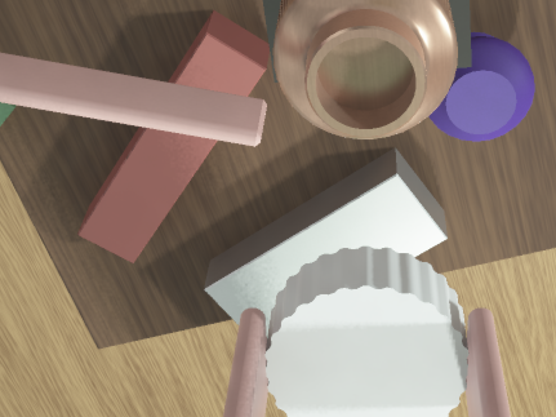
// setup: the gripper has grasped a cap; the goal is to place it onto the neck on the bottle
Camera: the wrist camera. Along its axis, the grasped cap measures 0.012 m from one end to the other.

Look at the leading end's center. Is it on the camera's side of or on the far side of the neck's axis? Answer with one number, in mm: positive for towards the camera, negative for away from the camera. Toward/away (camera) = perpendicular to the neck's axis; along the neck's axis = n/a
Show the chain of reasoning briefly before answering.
Leading end at x=367, y=327, neck at x=365, y=84
Gap along the axis ≈ 75.6 mm
Pushed straight on, it lands at x=364, y=127
Its miss has a component of 43.3 px away from the camera
Scale that way ≈ 3.9 px/mm
Offset = 43.3 / 3.9 = 11.1 mm
Final answer: -11.1

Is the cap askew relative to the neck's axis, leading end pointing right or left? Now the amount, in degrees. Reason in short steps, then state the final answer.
Leading end at x=367, y=327
10 mm back along its center line: x=367, y=364
If it were straight, that would be at x=367, y=365
The difference has a component of 0.4 px left
At about 6.09 px/mm, that's 0.4 / 6.09 = 0.1 mm
Its rear end leans asin(0.1 / 10) = 1° that way, so its leading end points right
Final answer: right, 1 deg

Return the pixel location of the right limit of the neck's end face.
x=424, y=83

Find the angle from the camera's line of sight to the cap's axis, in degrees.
37 deg

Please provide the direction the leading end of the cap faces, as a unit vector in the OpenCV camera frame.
[0.00, -0.51, 0.86]

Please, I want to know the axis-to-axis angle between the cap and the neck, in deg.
1 deg
